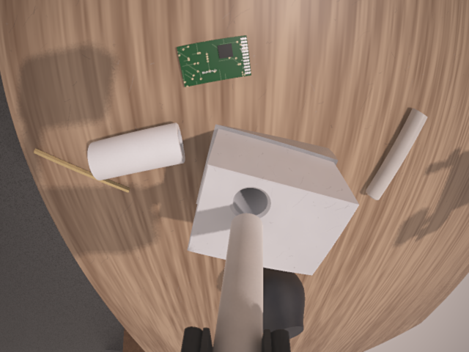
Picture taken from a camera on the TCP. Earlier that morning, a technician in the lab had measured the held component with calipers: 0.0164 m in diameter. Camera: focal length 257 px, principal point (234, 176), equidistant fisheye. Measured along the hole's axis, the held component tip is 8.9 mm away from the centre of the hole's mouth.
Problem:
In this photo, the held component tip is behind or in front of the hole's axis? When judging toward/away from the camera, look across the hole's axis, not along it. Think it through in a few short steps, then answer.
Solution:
Tip at (247, 224), hole at (250, 204)
Gap along the axis ≈ 8.9 mm
Pushed straight in, it lands at (247, 213)
Its miss has a component of 9.7 px away from the viewer
Scale that way ≈ 1.49 px/mm
Offset = 9.7 / 1.49 = 6.5 mm
Answer: Behind

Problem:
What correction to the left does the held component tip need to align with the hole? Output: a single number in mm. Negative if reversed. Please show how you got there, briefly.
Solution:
Tip at (247, 224), hole at (250, 204)
Gap along the axis ≈ 8.9 mm
Pushed straight in, it lands at (247, 213)
Its miss has a component of 3.1 px to the left
Scale that way ≈ 1.87 px/mm
Offset = 3.1 / 1.87 = 1.7 mm
Answer: -1.7

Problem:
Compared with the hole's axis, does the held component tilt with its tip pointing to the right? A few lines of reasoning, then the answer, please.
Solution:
Tip at (247, 224)
50 mm back along its center line: (240, 308)
If it were straight, that would be at (245, 309)
The difference has a component of 4.5 px to the left
At about 2.69 px/mm, that's 4.5 / 2.69 = 1.7 mm
Its tail end leans asin(1.7 / 50) = 2° that way, so its tip points to the right
Answer: Yes
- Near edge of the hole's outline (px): (250, 189)
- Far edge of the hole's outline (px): (250, 217)
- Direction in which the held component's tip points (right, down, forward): [0.08, -0.49, 0.87]
